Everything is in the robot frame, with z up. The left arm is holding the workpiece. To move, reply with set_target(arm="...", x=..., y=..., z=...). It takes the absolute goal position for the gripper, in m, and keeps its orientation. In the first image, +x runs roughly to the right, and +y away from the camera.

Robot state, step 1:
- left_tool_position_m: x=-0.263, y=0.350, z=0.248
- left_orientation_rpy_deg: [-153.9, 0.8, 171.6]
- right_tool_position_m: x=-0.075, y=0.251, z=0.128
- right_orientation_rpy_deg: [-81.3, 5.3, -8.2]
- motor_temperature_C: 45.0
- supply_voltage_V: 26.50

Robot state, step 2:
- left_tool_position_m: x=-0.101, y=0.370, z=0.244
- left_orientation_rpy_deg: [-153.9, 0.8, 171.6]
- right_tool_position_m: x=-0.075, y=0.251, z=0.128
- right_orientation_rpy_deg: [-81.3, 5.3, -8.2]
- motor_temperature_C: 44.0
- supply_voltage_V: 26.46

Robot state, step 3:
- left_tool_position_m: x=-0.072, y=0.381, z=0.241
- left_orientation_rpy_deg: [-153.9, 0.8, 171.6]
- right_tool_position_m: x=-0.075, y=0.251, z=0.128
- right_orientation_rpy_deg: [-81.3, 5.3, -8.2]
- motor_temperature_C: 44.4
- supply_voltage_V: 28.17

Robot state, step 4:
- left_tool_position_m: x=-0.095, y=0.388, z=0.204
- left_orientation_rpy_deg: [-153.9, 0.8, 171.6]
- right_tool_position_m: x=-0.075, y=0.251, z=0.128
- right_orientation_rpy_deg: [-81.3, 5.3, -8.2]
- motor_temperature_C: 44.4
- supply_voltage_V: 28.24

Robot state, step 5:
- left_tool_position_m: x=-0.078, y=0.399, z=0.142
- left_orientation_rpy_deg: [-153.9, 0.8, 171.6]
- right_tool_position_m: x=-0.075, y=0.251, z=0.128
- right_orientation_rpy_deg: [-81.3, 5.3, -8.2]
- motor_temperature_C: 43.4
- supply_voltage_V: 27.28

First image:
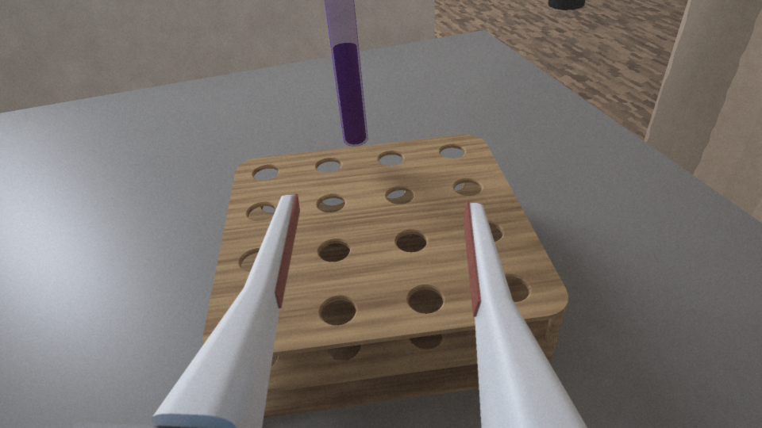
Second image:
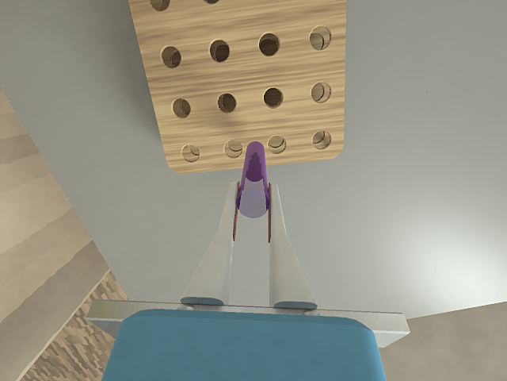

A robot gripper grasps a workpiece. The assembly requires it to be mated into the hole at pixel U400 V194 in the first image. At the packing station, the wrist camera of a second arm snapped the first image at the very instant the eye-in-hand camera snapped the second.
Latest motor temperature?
43.4 C

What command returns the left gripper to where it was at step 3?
set_target(arm="left", x=-0.072, y=0.381, z=0.241)

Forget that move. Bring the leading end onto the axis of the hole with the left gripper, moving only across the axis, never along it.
set_target(arm="left", x=-0.058, y=0.363, z=0.142)
